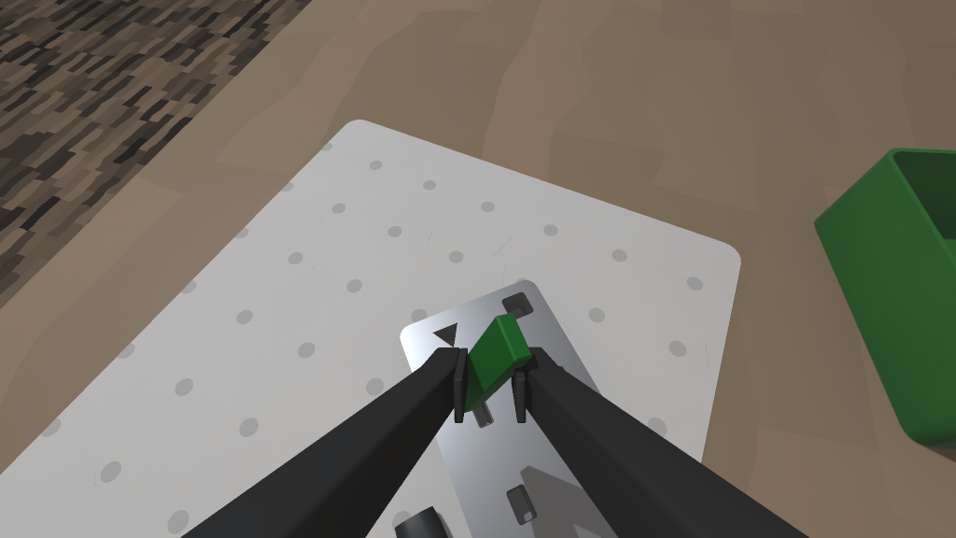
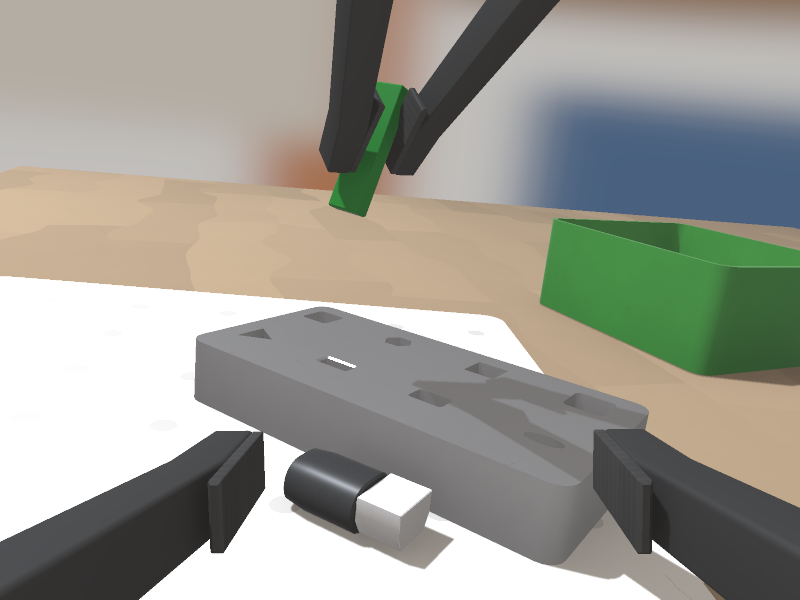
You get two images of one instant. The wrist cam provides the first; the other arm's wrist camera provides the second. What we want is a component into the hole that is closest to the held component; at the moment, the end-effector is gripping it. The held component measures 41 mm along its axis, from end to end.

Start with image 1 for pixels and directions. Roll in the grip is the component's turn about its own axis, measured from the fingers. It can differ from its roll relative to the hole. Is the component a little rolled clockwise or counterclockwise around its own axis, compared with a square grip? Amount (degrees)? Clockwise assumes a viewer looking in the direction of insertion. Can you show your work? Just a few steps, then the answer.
Across its tip, its midline runs from [458, 375] to [470, 410]
Square in the fingers, that would run from [464, 375] to [463, 410]
So it's rolled about 22° counterclockwise
Final answer: 22 deg counterclockwise
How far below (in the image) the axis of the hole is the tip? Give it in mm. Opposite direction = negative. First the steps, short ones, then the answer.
Tip at [464, 392], hole at [480, 410]
Gap along the axis ≈ 52.7 mm
Pushed straight in, it lands at [469, 427]
Its miss has a component of 17.6 px down in the image
Scale that way ≈ 2.47 px/mm
Offset = 17.6 / 2.47 = 7.1 mm
Final answer: +7.1
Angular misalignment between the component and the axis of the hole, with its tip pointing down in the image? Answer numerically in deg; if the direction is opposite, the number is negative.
+4
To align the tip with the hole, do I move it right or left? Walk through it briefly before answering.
Tip at [464, 392], hole at [480, 410]
Gap along the axis ≈ 52.7 mm
Pushed straight in, it lands at [469, 427]
Its miss has a component of 11.6 px left
Scale that way ≈ 2.38 px/mm
Offset = 11.6 / 2.38 = 4.9 mm
Final answer: Right
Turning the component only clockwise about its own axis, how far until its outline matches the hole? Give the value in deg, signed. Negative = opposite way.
-2
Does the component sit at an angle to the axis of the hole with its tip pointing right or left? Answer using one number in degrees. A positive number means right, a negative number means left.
-19
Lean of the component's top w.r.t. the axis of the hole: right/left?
Right
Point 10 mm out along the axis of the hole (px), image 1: [480, 404]
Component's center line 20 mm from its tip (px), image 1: [485, 368]
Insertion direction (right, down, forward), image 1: [0.02, 0.53, 0.85]
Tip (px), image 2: [346, 211]
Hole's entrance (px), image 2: [336, 363]
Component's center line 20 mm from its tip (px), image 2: [368, 149]
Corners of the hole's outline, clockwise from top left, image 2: [317, 359], [327, 356], [355, 366], [345, 370]
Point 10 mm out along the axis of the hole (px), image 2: [338, 335]
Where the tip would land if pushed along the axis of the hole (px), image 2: [332, 372]
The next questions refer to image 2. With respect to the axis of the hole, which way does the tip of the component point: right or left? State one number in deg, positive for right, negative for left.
-15
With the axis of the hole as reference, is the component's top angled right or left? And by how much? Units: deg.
15 deg right
